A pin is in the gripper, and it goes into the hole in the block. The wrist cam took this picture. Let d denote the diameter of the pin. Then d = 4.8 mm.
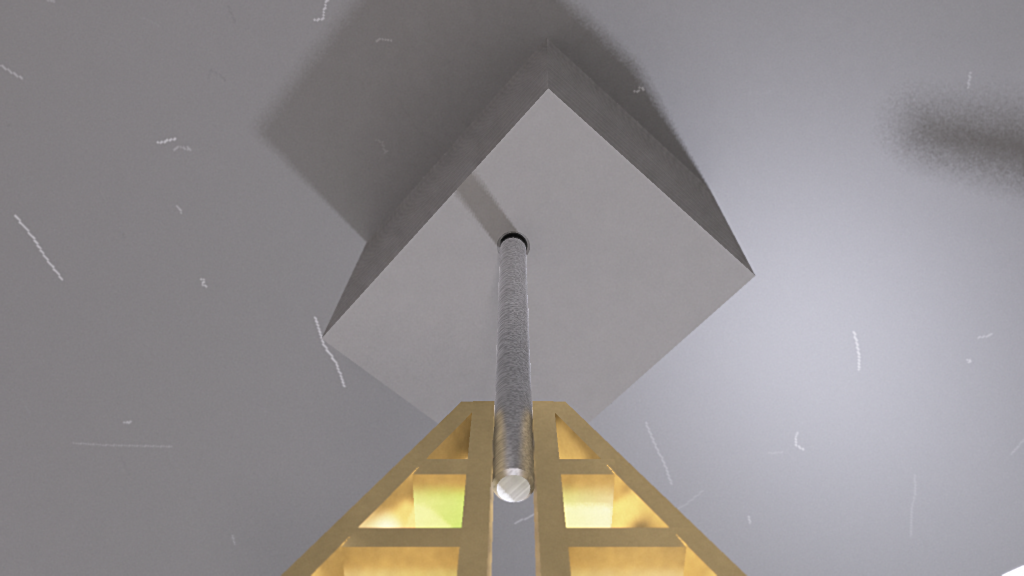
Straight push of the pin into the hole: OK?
Yes. It's lined up and straight, so guide it straight in.
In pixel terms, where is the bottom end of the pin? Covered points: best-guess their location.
(512, 248)
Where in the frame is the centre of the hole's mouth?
(513, 246)
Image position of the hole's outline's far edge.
(512, 259)
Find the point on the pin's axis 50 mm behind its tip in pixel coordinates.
(513, 399)
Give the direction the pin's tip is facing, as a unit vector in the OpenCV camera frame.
[0.00, -0.44, 0.90]
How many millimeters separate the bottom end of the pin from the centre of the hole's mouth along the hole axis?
1 mm
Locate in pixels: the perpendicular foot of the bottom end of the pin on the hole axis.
(513, 249)
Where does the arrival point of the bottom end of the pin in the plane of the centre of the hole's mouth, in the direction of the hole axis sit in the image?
(513, 246)
